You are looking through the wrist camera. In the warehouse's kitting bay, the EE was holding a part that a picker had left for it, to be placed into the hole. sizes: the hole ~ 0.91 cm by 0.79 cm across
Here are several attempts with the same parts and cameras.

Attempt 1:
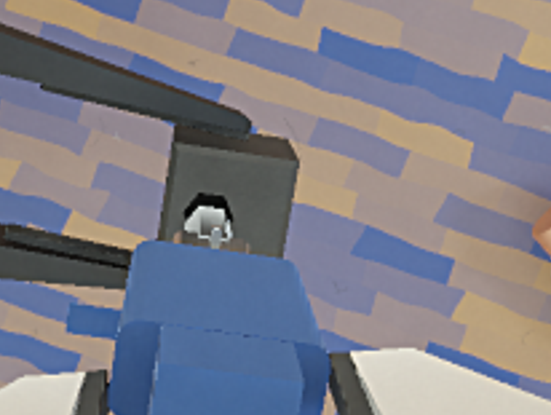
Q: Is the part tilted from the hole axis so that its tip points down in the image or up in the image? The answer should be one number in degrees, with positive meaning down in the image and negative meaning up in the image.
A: 0.4
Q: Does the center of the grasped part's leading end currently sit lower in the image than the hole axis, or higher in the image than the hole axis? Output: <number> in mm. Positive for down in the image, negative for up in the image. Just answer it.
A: -0.2
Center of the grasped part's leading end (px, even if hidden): (208, 227)
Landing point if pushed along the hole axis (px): (207, 215)

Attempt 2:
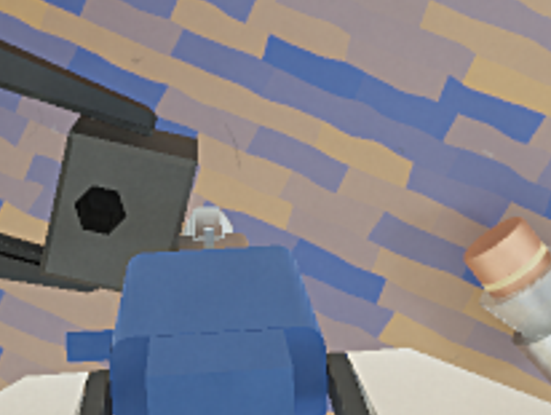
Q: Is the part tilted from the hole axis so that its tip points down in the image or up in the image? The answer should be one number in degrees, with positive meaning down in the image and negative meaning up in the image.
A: 0.0
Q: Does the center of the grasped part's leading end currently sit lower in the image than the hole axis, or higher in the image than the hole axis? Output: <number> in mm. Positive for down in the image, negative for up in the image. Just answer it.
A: 2.1
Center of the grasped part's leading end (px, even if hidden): (208, 227)
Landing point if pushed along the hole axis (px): (207, 221)

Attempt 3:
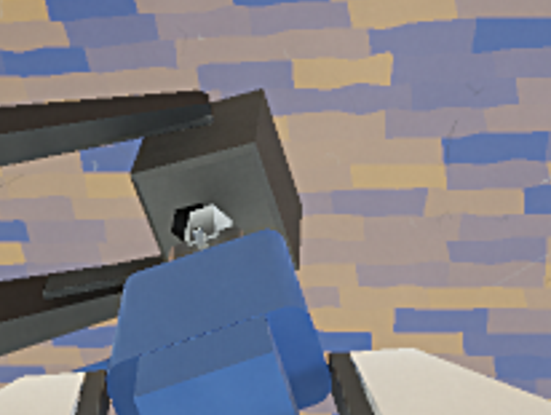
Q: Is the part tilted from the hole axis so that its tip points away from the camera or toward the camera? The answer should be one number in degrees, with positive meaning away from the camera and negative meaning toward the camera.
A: 16.4
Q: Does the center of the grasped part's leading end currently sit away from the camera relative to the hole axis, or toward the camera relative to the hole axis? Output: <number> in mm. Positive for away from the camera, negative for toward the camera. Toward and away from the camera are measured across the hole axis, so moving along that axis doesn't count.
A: -2.7
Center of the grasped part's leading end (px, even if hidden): (208, 227)
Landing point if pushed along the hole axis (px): (210, 215)
